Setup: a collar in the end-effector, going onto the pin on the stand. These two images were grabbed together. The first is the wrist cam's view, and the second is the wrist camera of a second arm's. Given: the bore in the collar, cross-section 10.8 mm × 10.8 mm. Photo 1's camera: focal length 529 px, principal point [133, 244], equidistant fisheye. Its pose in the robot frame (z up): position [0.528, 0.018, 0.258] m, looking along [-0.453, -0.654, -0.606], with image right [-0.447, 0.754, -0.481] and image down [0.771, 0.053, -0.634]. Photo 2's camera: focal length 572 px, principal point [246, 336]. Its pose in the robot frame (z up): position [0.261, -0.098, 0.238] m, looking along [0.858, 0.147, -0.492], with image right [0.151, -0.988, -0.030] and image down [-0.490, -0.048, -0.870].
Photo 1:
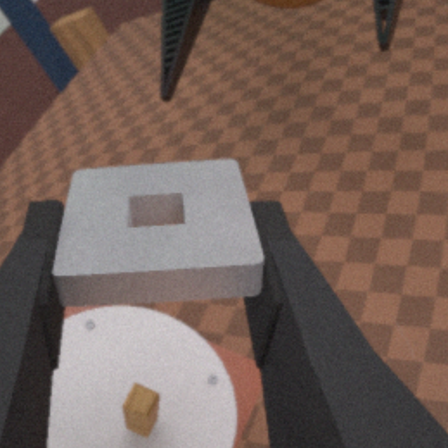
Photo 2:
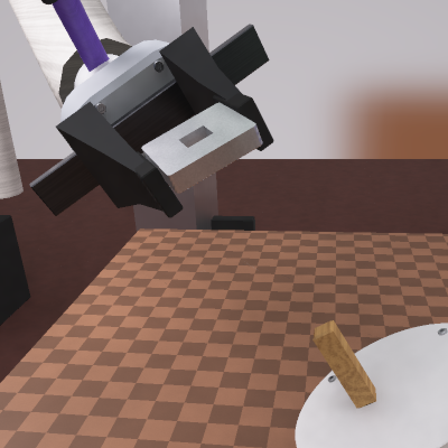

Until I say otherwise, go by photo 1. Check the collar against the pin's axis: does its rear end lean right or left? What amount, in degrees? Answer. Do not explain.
Left, 5°

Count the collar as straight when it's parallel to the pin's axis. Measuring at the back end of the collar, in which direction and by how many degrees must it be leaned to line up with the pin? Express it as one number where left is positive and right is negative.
-5°

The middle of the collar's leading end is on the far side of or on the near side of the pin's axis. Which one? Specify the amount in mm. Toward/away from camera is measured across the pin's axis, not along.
Far side, 9 mm

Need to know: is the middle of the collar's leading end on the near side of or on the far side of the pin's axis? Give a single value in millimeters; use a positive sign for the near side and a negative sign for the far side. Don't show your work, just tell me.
-9

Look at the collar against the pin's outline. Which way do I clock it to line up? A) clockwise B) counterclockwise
A

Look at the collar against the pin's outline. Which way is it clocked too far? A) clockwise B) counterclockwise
B

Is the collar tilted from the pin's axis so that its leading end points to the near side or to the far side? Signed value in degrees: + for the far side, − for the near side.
-21

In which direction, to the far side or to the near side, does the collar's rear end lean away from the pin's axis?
Far side

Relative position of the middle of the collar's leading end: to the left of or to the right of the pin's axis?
Right
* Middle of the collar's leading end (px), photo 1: [158, 240]
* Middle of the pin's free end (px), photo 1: [141, 399]
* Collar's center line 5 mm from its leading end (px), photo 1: [156, 220]
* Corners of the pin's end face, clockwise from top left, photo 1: [136, 384], [156, 394], [146, 414], [125, 404]
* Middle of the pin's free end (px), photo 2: [322, 328]
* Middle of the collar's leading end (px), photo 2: [203, 154]
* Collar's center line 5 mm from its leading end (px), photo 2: [198, 142]
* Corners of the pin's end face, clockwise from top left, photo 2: [315, 328], [330, 320], [330, 329], [314, 336]
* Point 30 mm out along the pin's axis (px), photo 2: [288, 274]
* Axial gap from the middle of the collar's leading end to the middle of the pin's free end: 91 mm
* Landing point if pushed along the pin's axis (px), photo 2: [321, 339]
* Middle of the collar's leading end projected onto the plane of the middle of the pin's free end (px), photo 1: [153, 374]
